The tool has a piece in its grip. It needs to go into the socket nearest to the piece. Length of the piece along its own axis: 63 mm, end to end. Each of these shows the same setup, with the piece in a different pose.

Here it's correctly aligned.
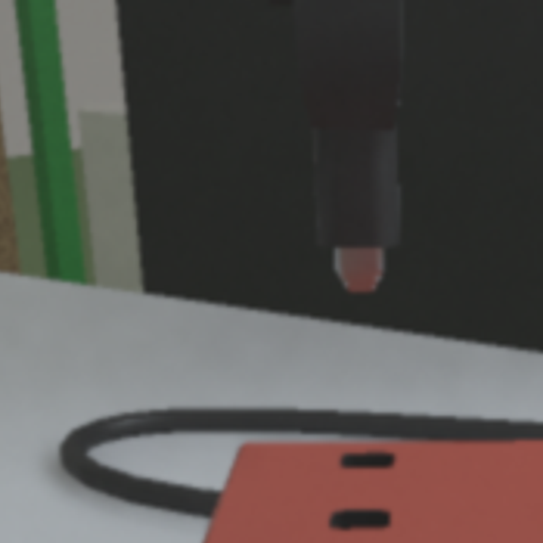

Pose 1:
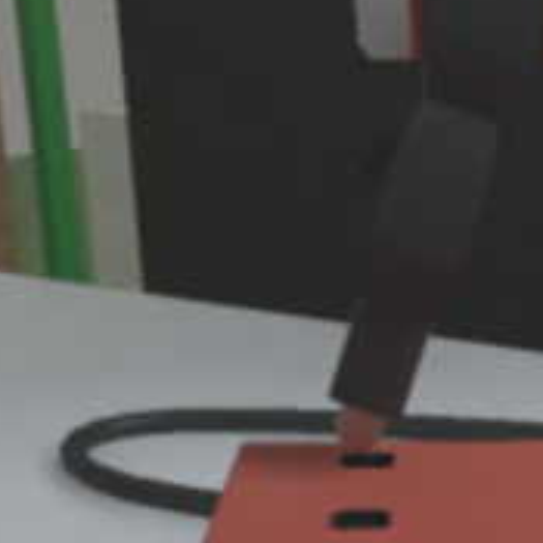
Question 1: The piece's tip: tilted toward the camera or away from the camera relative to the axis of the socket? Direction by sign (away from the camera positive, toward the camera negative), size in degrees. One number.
-6.3

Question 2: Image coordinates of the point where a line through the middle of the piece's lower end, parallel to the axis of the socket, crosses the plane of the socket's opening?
(351, 463)

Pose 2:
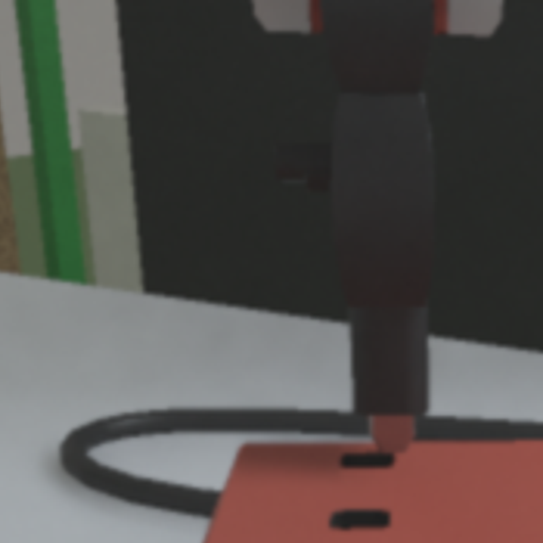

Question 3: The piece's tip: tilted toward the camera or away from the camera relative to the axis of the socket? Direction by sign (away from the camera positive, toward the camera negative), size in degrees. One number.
-2.2

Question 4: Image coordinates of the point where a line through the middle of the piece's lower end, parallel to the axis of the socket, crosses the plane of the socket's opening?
(393, 462)

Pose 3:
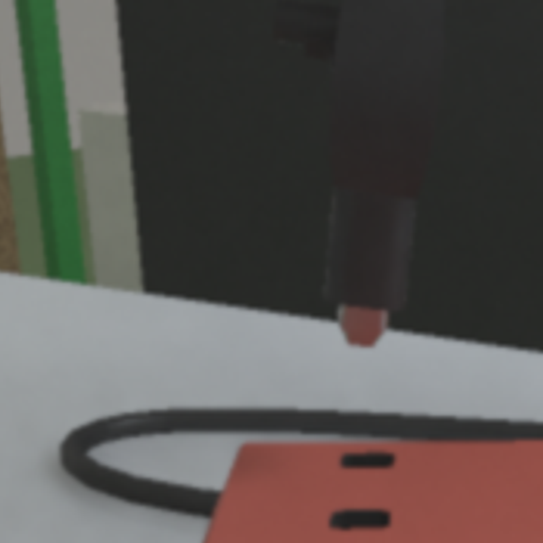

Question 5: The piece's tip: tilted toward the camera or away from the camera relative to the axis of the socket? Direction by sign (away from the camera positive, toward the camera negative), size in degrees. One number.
3.4

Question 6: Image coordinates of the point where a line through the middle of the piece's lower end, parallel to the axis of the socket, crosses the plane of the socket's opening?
(365, 471)

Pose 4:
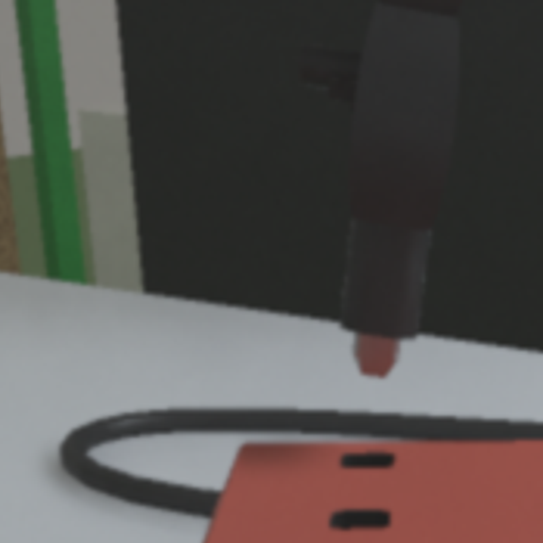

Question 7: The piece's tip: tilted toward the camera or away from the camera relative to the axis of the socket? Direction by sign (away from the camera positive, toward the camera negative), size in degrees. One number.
-2.3

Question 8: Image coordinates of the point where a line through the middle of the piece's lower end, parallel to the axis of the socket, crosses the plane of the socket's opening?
(376, 457)

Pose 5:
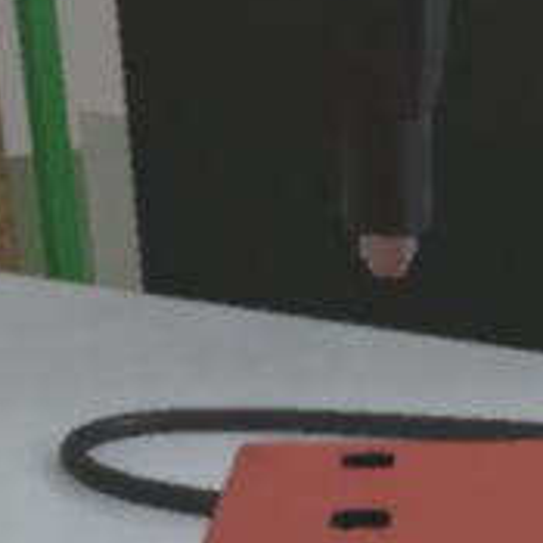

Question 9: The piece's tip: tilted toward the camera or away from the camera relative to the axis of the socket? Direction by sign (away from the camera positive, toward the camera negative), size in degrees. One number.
4.9

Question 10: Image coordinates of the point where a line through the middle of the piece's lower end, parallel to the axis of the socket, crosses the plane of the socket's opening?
(395, 462)

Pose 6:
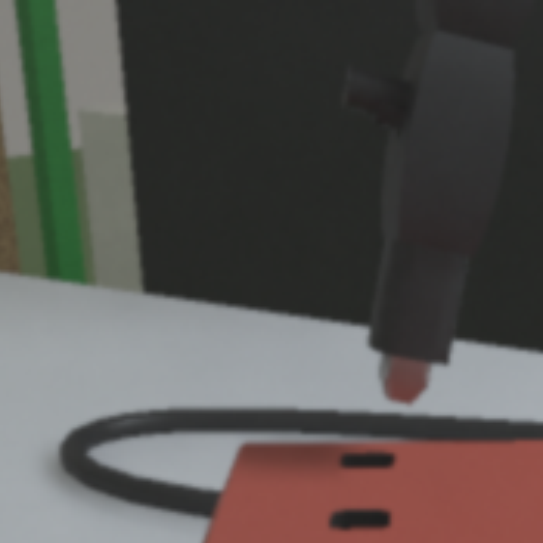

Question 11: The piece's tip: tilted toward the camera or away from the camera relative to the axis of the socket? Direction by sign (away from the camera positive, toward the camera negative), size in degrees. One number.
-8.7

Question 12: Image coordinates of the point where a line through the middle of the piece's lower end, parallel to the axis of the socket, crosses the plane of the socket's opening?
(400, 463)

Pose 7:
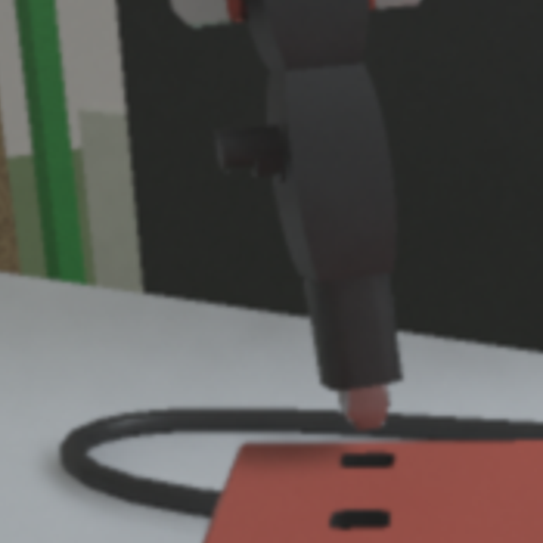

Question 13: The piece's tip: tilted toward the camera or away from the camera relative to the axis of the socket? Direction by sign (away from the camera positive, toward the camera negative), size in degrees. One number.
-5.8

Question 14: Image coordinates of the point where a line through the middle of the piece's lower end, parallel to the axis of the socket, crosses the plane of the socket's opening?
(369, 456)
